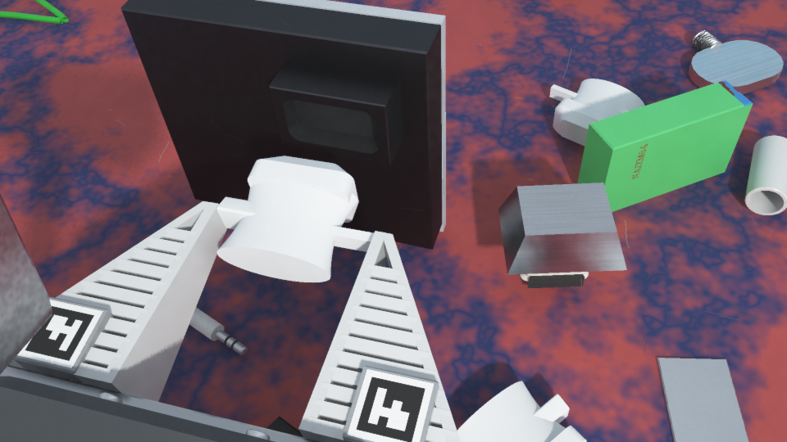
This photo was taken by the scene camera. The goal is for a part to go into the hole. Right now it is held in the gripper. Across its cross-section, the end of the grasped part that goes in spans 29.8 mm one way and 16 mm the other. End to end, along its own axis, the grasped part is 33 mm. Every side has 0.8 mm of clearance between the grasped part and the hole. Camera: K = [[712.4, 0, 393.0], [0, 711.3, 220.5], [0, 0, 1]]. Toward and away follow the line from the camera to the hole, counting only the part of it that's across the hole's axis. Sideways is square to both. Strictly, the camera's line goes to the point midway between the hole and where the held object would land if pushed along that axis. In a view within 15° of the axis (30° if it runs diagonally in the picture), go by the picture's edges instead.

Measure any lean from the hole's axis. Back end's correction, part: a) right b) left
b
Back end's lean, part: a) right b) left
a
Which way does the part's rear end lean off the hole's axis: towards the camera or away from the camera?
Away
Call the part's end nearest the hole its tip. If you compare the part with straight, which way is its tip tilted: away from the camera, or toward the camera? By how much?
Toward the camera, 5 degrees
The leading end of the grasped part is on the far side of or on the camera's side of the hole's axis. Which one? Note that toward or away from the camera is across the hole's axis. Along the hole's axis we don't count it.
Camera's side
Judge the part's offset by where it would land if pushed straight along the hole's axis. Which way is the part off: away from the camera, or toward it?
toward
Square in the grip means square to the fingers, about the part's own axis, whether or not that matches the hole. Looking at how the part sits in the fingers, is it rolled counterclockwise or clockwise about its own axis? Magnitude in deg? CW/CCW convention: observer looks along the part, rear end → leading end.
0°
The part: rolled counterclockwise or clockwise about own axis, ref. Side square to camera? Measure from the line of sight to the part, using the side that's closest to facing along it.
Counterclockwise
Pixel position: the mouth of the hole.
(330, 126)
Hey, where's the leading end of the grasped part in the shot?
(312, 170)
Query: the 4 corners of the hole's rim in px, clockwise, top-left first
(281, 97), (375, 113), (379, 155), (290, 139)
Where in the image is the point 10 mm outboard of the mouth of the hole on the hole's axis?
(319, 147)
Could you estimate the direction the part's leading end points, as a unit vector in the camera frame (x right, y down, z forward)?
[0.26, -0.80, 0.54]
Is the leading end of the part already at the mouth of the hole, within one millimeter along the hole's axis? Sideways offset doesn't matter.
No
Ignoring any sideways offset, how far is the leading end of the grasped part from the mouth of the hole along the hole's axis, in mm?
24.6 mm
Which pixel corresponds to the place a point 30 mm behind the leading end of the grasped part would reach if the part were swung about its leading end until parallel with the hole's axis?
(269, 247)
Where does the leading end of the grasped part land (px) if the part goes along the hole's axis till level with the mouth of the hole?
(342, 116)
